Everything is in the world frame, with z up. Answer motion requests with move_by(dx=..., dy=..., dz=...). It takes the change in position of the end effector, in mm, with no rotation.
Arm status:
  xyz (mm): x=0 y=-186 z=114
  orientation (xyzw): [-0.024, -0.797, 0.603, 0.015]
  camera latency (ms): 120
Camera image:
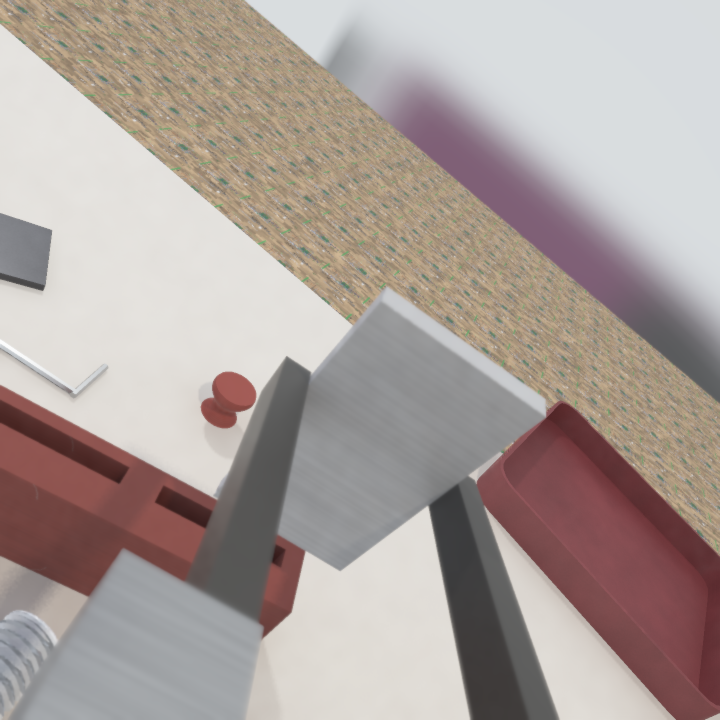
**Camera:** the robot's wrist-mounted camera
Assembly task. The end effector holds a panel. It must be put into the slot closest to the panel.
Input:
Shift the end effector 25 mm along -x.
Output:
move_by(dx=-25, dy=0, dz=0)

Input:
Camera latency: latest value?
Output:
120 ms
